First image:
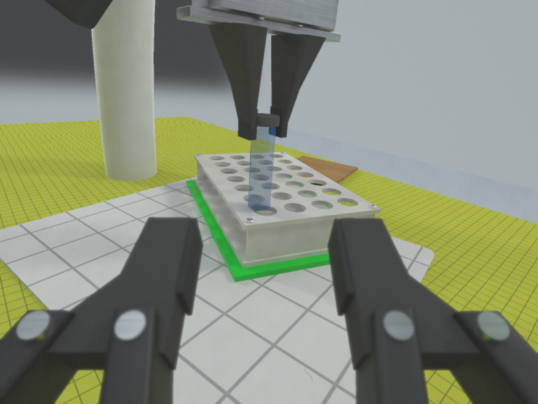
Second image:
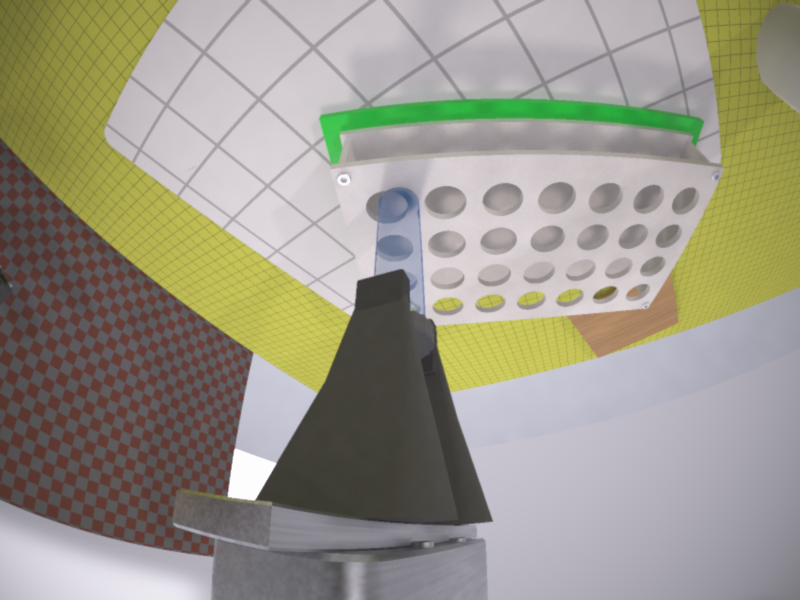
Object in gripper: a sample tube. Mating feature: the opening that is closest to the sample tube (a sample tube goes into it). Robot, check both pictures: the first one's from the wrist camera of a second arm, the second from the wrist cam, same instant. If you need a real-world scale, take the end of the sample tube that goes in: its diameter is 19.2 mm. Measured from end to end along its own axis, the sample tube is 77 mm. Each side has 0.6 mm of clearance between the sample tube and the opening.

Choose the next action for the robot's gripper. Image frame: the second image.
Move the sample tube 6 mm left and 4 mm away from the camera. Then guide it straight in.
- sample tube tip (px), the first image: (258, 206)
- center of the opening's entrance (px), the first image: (265, 210)
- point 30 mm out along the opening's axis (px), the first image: (267, 177)
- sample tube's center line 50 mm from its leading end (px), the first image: (262, 149)
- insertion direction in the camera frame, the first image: [-0.07, 0.92, 0.38]
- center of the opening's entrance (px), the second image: (386, 207)
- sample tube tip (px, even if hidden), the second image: (399, 202)
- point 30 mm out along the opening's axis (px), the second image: (385, 251)
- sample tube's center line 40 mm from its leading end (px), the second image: (398, 264)
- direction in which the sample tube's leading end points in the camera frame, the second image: [0.00, -0.80, 0.60]
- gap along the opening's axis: 1 mm
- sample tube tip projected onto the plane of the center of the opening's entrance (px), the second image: (399, 200)
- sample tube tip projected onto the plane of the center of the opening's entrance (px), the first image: (258, 208)
